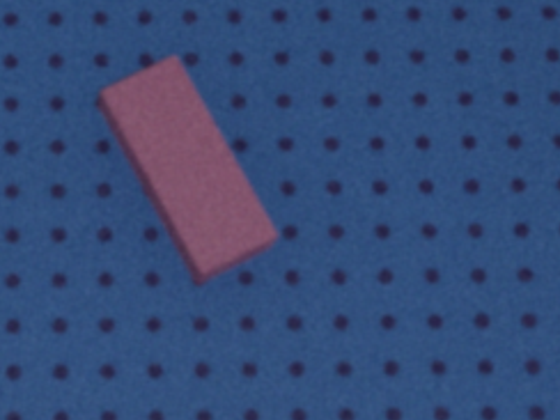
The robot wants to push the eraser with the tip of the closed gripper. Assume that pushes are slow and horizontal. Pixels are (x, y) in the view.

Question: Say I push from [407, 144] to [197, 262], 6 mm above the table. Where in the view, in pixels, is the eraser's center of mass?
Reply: [186, 170]

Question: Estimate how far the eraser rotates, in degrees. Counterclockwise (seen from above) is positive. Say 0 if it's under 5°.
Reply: -36
